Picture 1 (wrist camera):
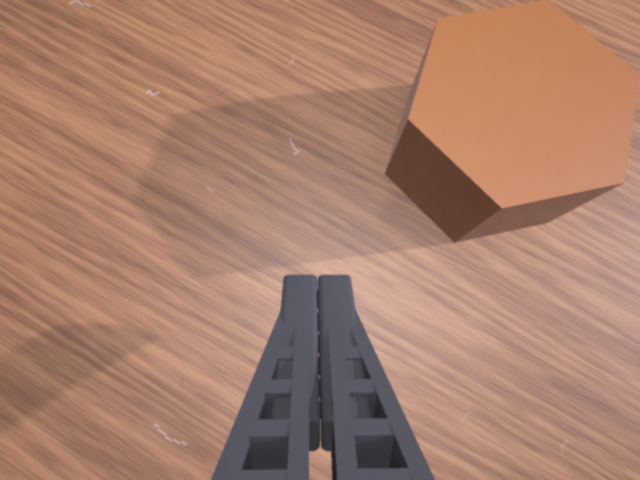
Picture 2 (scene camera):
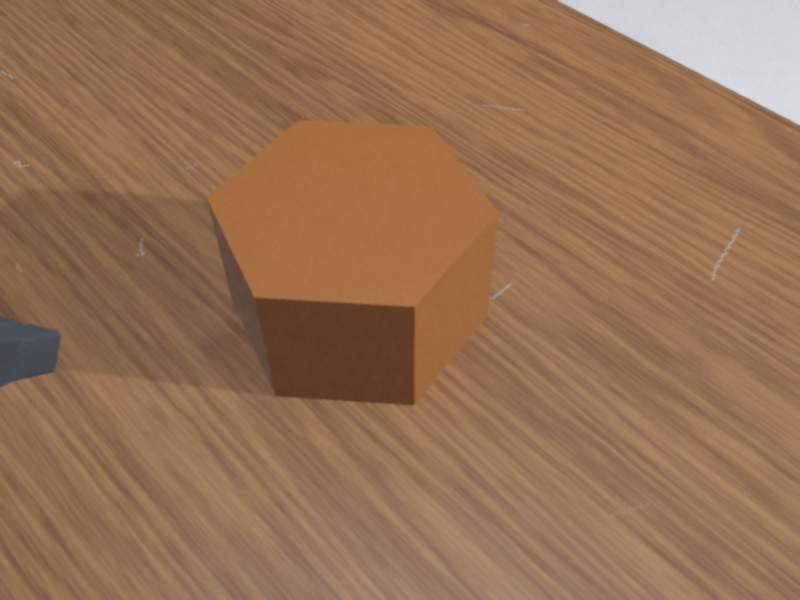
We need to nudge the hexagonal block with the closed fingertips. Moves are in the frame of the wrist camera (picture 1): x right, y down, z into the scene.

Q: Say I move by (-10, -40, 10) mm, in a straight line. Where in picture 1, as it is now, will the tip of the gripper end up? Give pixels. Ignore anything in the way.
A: (283, 144)

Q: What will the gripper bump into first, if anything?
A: Nothing
